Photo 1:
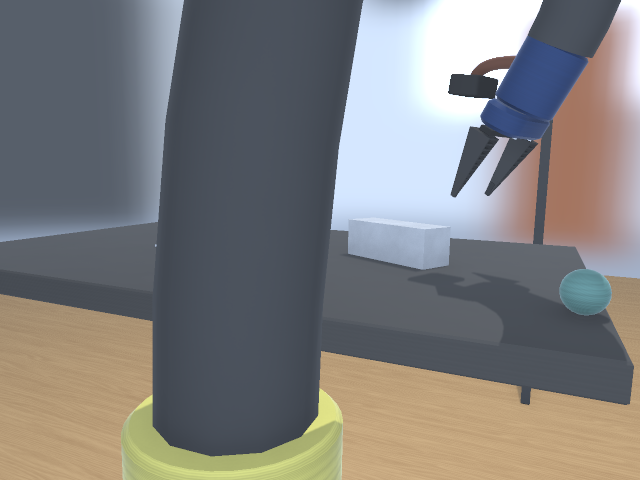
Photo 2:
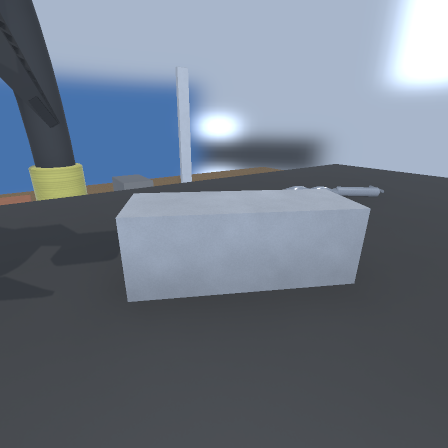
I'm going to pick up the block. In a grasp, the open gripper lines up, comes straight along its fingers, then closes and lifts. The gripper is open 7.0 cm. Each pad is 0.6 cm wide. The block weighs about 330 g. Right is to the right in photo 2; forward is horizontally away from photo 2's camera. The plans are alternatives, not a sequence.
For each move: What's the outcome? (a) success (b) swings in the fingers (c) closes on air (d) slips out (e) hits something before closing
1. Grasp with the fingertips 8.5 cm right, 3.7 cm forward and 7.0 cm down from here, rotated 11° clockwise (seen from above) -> e
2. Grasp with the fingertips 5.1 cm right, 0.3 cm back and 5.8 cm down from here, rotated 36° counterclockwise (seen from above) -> d
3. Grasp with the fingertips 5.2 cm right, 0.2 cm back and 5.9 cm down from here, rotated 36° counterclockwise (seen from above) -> d
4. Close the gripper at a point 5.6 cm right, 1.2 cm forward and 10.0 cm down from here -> e
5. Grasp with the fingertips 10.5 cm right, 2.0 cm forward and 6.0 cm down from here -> a
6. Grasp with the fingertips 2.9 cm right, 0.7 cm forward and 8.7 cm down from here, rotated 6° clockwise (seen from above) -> c
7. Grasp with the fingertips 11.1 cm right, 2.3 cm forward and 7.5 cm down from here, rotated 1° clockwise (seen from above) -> a
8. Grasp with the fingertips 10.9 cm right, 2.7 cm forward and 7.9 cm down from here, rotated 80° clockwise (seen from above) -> e
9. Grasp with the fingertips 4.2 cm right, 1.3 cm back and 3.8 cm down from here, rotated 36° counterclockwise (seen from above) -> c
